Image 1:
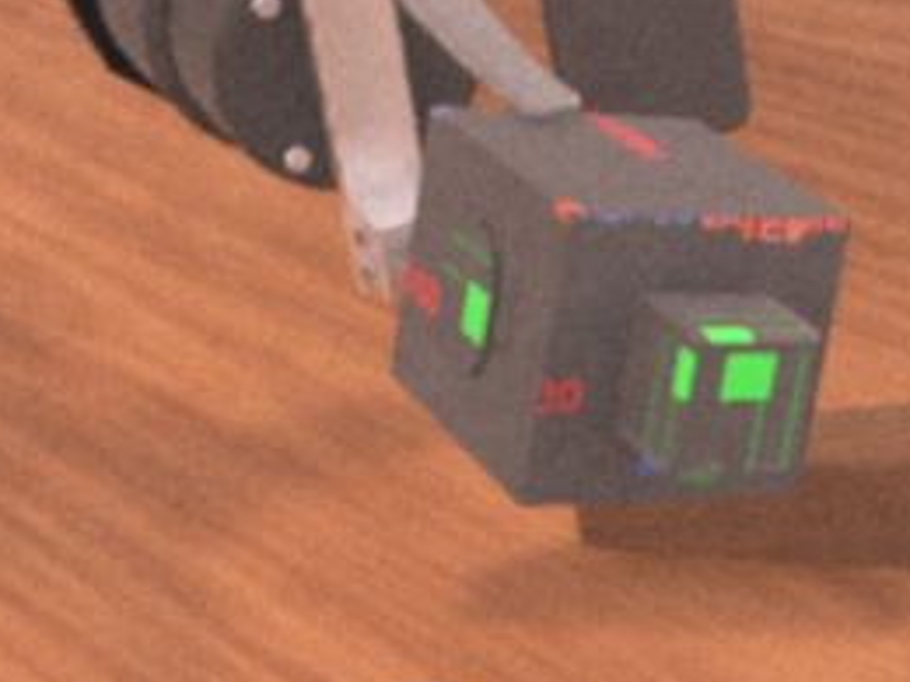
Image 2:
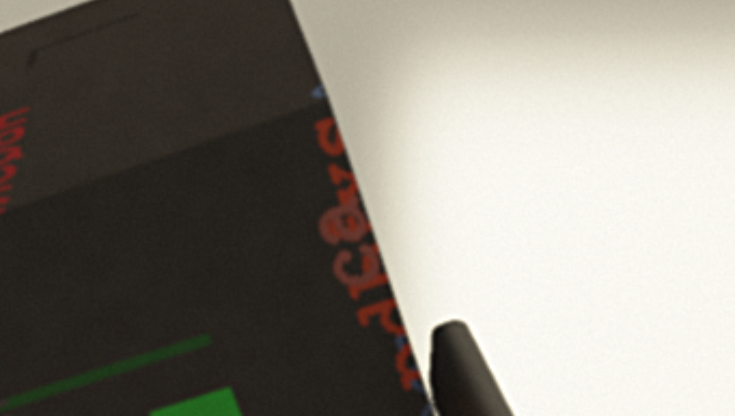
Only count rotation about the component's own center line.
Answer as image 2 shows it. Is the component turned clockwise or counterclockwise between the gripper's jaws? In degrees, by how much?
19 degrees counterclockwise
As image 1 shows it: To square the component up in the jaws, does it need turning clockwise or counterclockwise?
Counterclockwise
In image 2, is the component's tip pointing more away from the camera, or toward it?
Away
